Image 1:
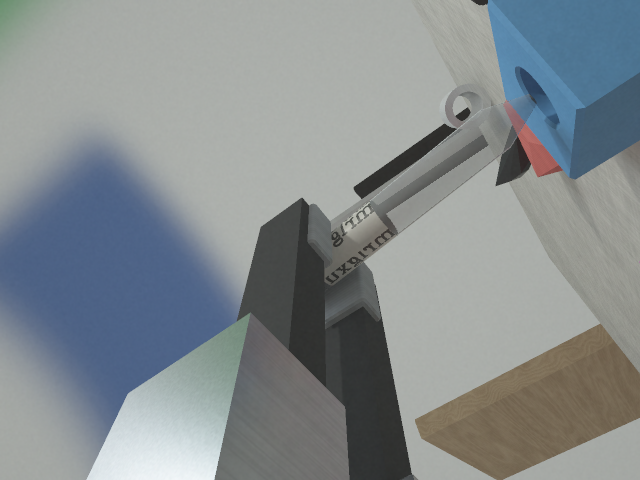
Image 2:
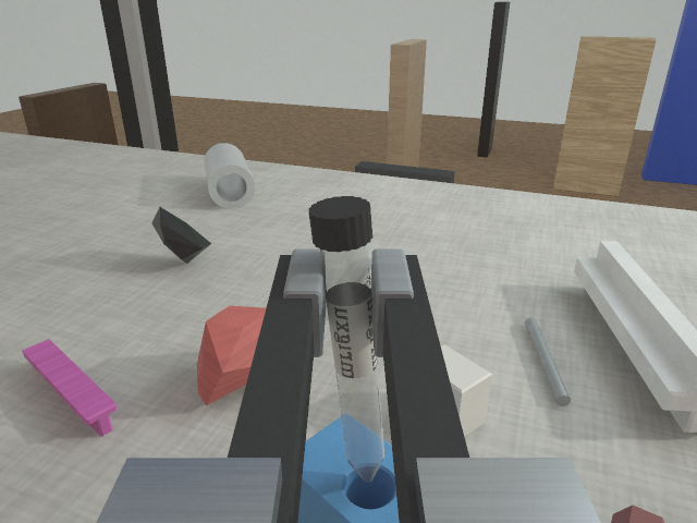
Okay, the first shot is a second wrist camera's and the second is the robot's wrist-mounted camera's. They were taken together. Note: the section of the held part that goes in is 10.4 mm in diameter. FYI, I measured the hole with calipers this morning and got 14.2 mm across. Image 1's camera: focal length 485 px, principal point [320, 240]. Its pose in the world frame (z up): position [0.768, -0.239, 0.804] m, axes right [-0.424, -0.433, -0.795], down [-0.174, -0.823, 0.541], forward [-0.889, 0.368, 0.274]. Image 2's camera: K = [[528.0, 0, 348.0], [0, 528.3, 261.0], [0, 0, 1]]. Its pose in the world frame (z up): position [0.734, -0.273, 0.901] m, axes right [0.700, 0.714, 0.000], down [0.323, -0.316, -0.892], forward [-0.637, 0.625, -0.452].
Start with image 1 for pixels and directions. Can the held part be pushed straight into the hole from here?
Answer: No. Tilt the held part's back end 5 deg up in the image, pivoting on its tip. Move the held part 1.9 mm closer to the camera. Then slide it straight in.
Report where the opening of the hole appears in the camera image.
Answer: [536, 98]
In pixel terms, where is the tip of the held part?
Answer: [532, 98]
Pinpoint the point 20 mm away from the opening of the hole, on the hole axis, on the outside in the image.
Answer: [452, 155]
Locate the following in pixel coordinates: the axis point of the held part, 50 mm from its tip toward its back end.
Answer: [352, 242]
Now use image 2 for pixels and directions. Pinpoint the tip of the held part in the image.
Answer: [368, 478]
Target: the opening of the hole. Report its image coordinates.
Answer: [369, 485]
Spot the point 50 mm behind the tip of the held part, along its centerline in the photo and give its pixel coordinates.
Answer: [352, 331]
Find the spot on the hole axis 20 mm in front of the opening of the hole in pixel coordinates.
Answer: [370, 431]
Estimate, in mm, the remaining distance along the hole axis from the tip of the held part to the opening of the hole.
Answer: 0.3 mm
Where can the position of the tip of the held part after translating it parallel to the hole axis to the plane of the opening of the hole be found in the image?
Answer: [368, 479]
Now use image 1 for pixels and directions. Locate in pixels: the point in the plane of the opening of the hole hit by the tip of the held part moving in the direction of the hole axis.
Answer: [534, 98]
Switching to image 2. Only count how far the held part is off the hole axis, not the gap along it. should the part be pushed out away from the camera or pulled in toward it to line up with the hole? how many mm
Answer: pulled in toward the camera, 1.9 mm
